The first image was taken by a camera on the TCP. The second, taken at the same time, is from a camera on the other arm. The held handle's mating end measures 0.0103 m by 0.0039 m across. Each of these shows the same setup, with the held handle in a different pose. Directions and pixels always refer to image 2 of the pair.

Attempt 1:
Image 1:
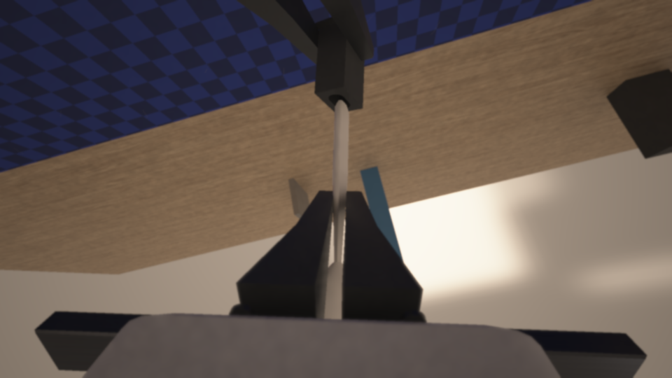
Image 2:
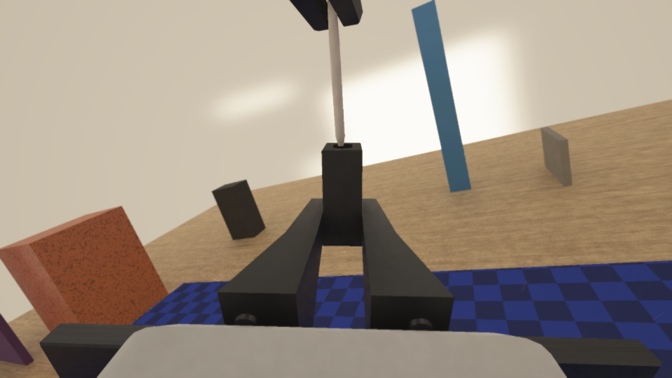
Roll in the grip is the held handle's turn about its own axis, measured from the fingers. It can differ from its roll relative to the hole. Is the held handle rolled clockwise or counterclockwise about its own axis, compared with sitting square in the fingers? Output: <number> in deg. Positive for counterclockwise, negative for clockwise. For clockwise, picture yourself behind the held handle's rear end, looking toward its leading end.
+27.3

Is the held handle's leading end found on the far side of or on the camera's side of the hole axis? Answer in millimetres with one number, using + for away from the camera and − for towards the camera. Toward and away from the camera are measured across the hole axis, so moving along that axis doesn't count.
+1

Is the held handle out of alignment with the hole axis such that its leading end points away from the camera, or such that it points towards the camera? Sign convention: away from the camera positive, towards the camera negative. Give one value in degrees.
+2.9

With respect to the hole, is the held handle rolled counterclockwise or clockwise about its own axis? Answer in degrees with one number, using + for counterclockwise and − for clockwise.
+1.9

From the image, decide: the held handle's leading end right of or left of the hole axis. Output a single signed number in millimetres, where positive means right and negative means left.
-1

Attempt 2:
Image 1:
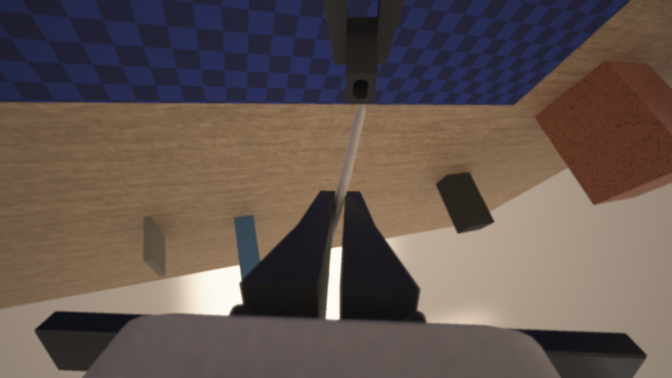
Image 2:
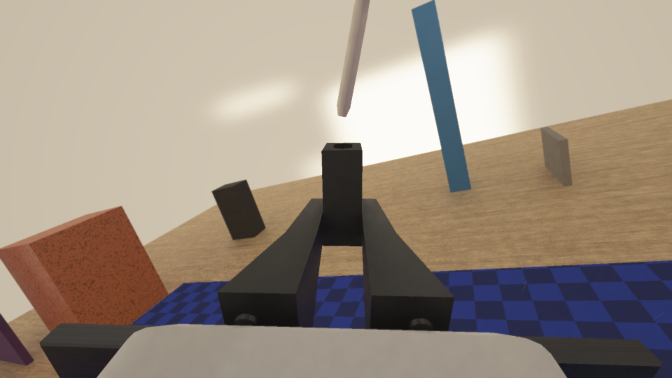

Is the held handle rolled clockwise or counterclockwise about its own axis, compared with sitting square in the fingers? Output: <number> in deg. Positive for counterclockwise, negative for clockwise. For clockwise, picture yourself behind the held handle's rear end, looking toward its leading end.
-14.2

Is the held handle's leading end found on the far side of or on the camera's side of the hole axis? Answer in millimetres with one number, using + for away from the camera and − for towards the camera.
0

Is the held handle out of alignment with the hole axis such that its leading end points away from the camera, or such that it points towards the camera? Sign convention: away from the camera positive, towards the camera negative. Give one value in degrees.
-3.4

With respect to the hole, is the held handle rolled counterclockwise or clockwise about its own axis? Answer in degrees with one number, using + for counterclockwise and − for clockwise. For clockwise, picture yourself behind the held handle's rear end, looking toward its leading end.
-14.5

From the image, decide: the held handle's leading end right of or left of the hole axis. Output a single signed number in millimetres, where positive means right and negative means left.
0

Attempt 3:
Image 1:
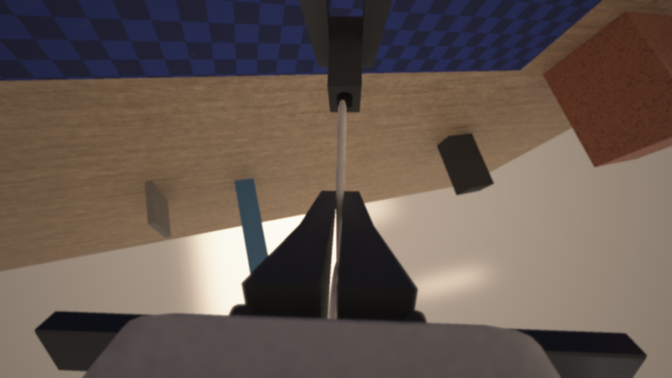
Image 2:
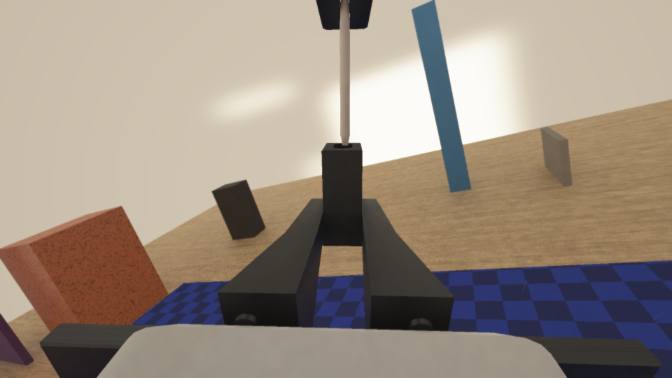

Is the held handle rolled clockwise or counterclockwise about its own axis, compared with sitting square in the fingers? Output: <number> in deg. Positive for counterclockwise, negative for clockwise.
0.0

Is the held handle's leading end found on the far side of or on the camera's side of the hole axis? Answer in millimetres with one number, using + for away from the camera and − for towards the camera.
+2

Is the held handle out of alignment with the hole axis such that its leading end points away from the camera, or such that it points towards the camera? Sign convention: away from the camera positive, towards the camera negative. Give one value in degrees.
0.0

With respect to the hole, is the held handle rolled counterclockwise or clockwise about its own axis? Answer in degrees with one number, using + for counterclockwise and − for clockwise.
0.0

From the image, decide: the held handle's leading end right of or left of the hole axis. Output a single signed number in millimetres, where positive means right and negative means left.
+1

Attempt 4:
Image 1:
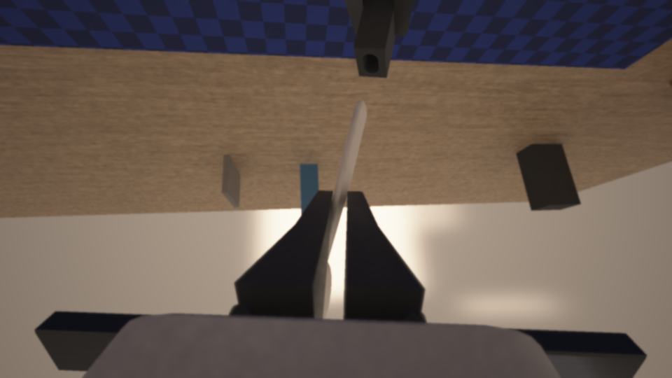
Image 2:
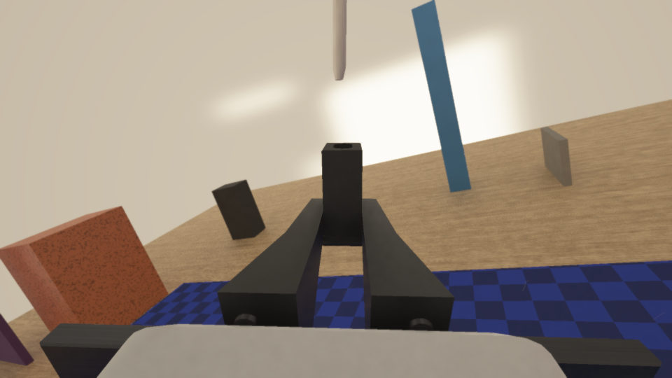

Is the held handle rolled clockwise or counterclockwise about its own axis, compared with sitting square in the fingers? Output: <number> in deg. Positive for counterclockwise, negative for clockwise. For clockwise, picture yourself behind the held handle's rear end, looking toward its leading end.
+21.8

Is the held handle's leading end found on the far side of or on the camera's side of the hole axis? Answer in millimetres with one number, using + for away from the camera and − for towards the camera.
-3

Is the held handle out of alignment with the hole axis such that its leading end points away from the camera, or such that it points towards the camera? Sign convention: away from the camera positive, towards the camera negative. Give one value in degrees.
0.0

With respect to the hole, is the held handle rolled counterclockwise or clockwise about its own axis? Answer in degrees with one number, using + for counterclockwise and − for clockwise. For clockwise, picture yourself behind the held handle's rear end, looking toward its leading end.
+12.2

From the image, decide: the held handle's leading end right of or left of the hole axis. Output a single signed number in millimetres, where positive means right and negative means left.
-1

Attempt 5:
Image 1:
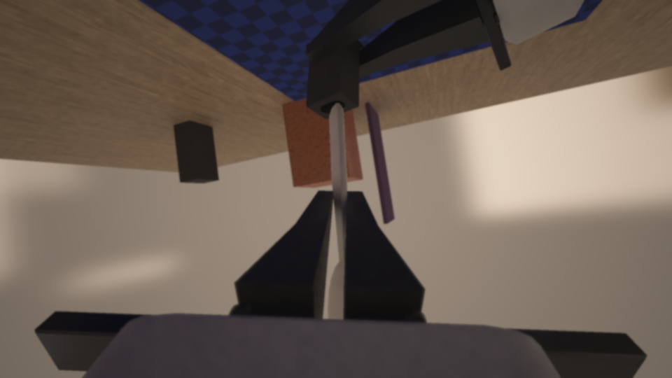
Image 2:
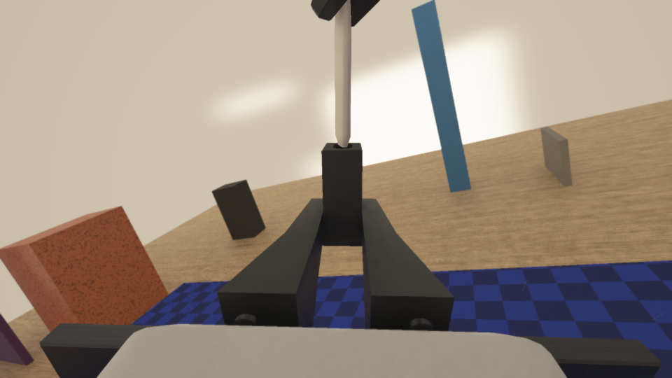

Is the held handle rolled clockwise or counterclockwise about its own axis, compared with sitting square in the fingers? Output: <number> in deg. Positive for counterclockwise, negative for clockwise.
-31.4

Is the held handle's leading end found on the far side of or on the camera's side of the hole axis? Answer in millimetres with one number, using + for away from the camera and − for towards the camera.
-2

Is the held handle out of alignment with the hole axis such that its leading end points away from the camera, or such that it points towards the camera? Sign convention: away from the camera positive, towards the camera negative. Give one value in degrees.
+5.6

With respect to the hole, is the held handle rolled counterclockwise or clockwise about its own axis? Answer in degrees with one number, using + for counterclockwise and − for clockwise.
+22.5

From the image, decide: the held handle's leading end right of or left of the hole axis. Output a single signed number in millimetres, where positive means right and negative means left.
0
